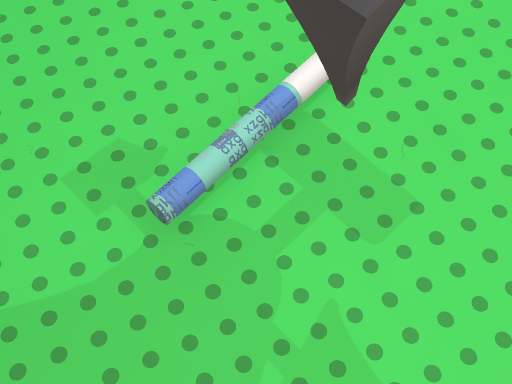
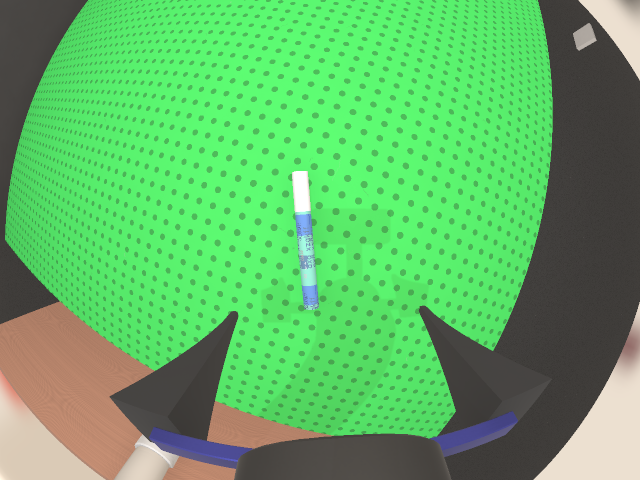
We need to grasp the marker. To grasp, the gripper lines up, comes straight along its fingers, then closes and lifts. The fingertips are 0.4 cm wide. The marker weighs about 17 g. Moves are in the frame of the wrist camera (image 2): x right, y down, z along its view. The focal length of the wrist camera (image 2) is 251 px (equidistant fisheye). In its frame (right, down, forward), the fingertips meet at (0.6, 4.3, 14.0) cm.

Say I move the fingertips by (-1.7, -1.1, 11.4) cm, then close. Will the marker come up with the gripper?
Yes

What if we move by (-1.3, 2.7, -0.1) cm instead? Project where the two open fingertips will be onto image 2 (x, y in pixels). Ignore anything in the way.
(222, 352) and (397, 350)

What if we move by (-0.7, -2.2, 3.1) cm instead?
(240, 270) and (394, 266)

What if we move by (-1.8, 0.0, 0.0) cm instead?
(210, 311) and (390, 310)

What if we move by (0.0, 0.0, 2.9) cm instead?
(250, 302) and (404, 298)
